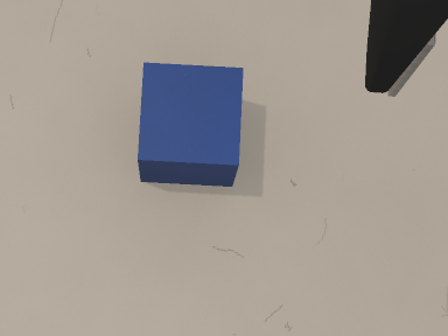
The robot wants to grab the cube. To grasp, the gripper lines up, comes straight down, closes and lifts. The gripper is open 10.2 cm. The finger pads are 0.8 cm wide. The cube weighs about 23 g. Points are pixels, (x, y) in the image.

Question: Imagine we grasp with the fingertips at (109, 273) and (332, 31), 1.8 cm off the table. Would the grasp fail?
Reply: Yes.
